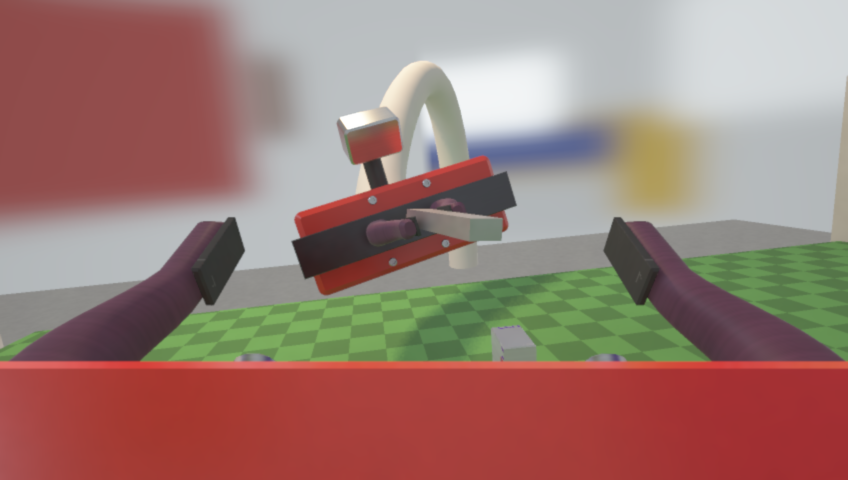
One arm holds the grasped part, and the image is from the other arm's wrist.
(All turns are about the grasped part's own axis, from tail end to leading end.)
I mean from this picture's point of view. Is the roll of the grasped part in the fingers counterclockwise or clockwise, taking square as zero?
clockwise
